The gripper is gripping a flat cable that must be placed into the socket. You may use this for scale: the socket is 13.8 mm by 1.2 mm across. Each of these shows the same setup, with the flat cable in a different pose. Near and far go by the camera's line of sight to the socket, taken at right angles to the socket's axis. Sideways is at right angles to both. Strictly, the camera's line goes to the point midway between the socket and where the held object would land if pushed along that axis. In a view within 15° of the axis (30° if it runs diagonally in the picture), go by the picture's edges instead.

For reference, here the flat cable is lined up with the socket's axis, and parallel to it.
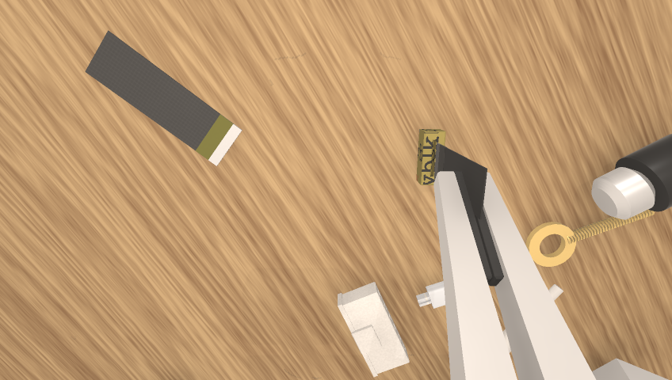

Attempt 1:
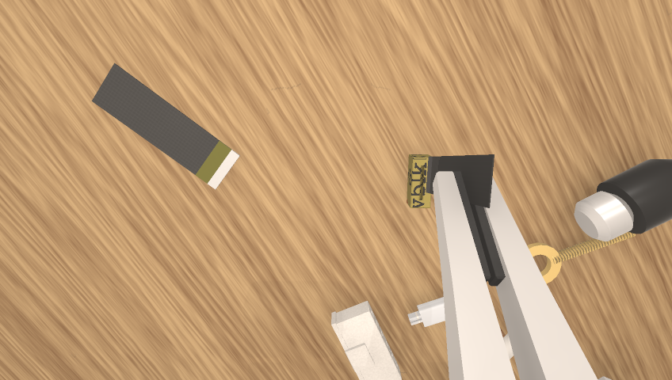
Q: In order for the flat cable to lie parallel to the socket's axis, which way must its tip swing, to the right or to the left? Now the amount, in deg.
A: 6.0 degrees right
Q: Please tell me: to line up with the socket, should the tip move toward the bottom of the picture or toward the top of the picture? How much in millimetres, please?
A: 5 mm down
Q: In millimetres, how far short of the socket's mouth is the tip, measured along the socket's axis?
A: 9 mm

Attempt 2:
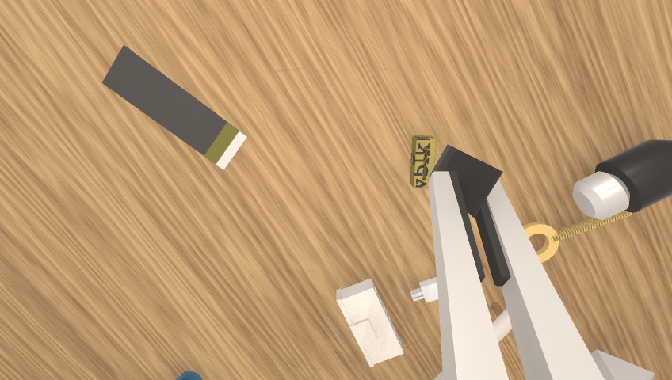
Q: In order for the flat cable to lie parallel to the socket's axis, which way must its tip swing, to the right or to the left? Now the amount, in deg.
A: 0.0 degrees
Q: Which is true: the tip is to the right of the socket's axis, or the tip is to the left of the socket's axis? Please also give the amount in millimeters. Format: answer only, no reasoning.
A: 2 mm right
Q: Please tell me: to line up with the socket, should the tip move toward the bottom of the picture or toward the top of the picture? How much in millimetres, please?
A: 4 mm down
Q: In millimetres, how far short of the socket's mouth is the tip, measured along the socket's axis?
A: 14 mm

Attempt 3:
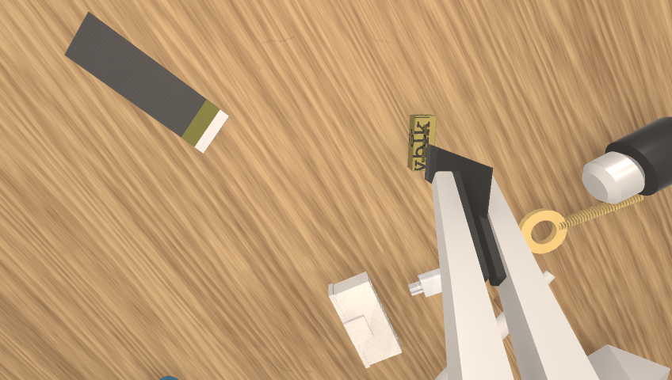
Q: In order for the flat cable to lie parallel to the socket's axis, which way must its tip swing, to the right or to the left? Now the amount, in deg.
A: 5.2 degrees right
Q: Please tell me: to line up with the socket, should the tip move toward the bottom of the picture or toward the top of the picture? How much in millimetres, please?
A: 6 mm up
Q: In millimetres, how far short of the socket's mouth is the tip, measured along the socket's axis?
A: 4 mm

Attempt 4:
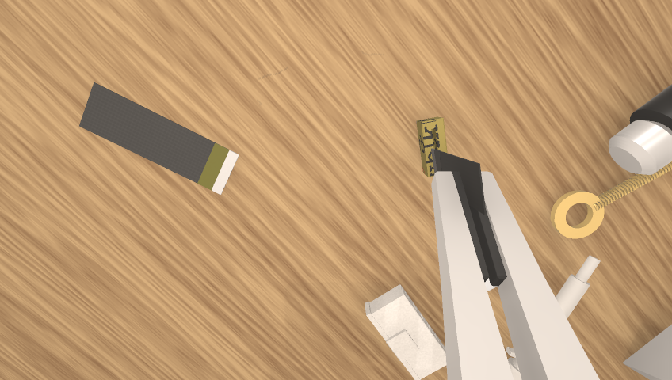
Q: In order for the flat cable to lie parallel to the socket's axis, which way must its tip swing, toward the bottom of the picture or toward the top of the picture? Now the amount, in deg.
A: 2.3 degrees up
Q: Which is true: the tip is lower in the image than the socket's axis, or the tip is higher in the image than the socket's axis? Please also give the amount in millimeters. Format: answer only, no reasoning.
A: 6 mm lower
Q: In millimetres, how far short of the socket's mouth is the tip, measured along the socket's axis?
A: 0 mm

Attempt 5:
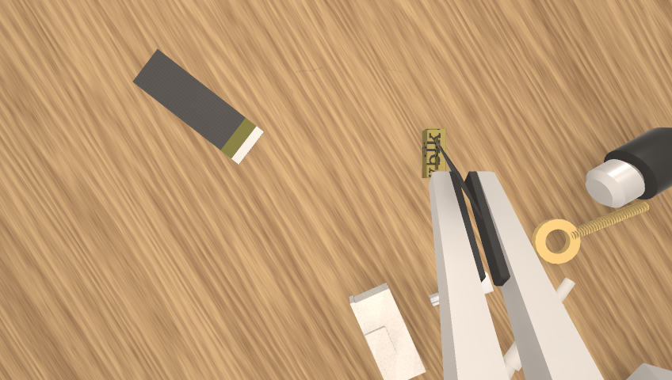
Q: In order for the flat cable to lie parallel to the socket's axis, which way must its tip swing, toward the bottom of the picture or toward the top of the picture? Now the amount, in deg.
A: 13.4 degrees down
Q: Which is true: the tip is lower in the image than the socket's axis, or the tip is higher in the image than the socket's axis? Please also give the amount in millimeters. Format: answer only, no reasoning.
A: 3 mm lower
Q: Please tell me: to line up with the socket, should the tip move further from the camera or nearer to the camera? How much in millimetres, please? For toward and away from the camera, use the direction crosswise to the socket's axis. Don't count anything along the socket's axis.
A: 3 mm further
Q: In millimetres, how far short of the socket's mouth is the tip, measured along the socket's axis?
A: 18 mm

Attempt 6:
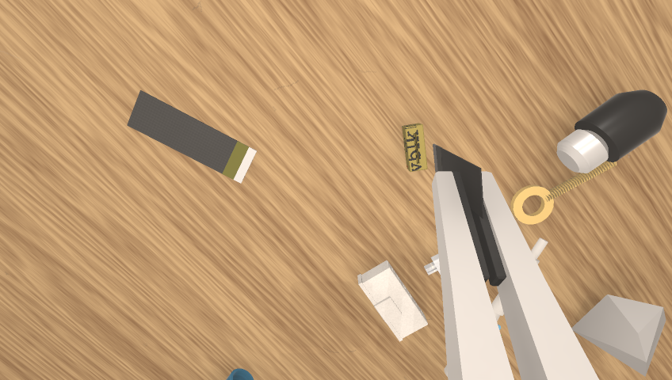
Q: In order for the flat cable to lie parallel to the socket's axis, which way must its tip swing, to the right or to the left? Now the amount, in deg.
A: 0.0 degrees
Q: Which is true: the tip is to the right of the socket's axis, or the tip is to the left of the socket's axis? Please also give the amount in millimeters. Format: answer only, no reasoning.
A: 0 mm
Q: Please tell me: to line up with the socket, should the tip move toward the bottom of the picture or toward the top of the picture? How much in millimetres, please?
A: 0 mm
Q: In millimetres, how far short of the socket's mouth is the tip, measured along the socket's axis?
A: 31 mm
